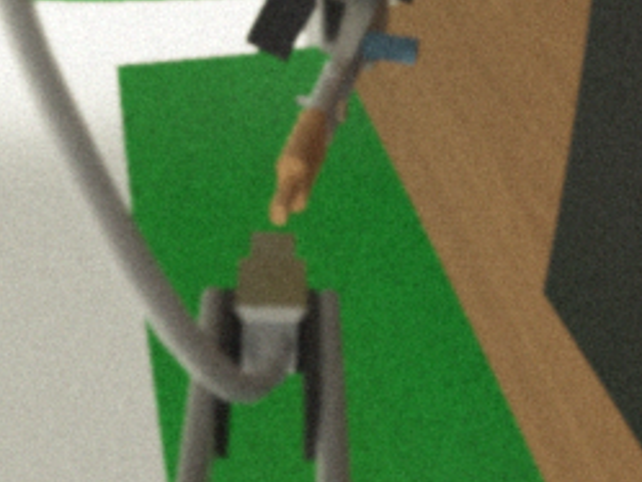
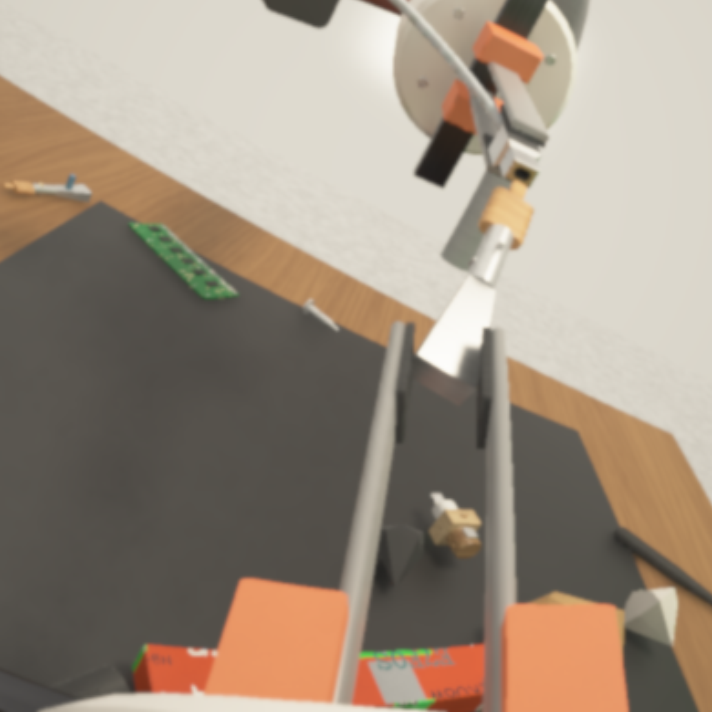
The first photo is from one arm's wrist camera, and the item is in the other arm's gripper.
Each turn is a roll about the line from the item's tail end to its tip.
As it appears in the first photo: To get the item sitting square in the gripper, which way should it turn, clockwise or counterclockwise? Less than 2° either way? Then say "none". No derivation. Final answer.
Clockwise

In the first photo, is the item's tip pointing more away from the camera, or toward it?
Toward

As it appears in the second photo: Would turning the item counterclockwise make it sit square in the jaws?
Yes
